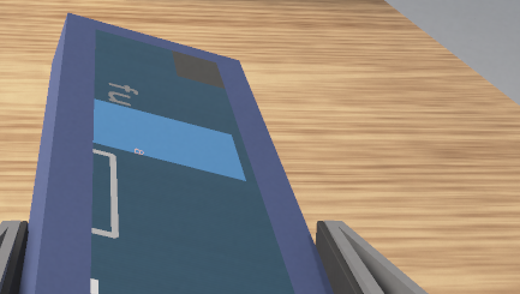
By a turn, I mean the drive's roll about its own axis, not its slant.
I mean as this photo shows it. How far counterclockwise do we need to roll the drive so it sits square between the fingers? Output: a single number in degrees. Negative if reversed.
18
